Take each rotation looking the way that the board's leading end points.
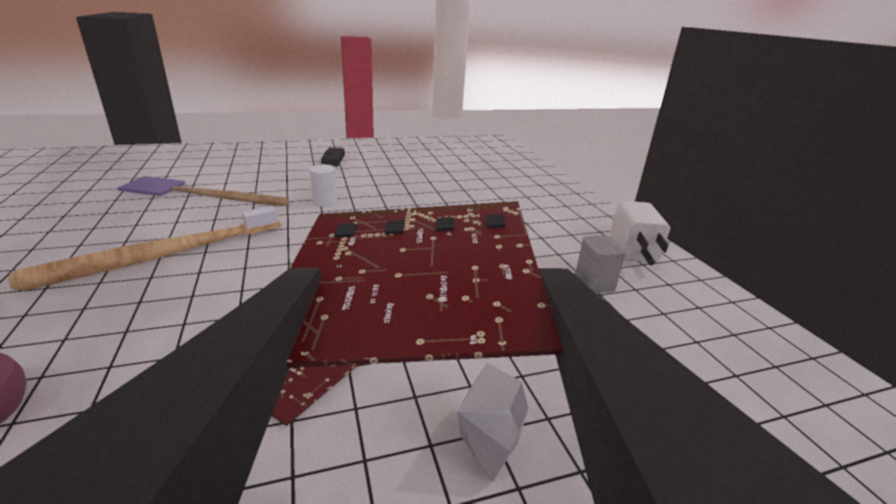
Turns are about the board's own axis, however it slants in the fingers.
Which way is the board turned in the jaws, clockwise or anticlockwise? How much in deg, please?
Anticlockwise, 4 degrees
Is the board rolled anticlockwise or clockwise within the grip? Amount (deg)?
Anticlockwise, 4 degrees
